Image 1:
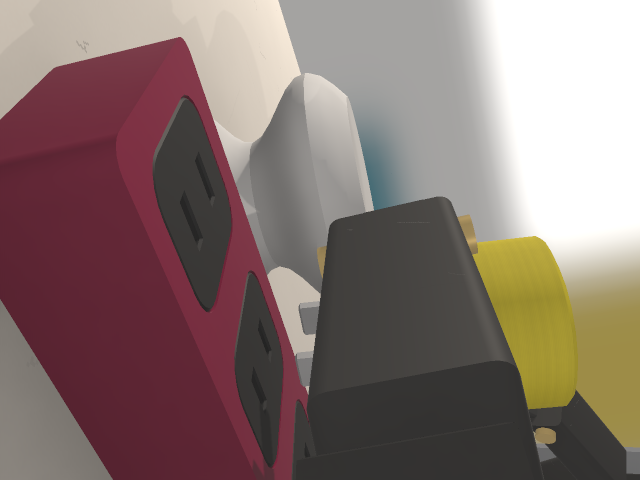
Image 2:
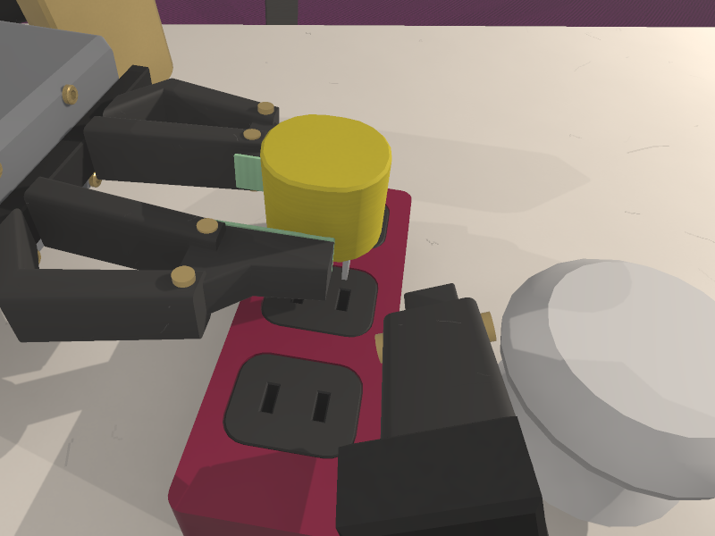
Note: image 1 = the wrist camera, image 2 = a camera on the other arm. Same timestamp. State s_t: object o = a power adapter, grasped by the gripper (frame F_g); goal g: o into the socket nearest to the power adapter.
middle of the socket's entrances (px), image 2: (321, 295)
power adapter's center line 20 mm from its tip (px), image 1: (415, 331)
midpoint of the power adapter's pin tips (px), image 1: (299, 343)
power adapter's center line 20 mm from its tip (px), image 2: (324, 219)

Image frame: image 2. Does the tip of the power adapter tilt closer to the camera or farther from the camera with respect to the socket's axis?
farther
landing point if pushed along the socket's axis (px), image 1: (256, 351)
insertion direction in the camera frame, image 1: [-0.97, 0.19, 0.13]

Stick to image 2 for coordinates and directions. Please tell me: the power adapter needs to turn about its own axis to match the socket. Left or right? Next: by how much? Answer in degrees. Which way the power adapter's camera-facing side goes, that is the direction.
1° left
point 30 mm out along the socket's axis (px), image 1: (430, 335)
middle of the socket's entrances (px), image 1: (262, 364)
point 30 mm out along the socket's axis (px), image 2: (326, 217)
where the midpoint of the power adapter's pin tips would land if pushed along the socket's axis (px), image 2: (322, 286)
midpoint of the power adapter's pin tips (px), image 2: (323, 268)
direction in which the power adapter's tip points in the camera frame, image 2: [-0.07, 0.62, 0.78]
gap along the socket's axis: 7.7 mm

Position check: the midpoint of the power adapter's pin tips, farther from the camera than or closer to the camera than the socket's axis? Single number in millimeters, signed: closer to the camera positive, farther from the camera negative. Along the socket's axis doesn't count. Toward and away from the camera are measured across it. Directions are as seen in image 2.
-3.6

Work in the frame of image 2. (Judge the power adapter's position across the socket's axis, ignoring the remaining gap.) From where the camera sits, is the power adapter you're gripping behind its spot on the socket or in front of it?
Behind
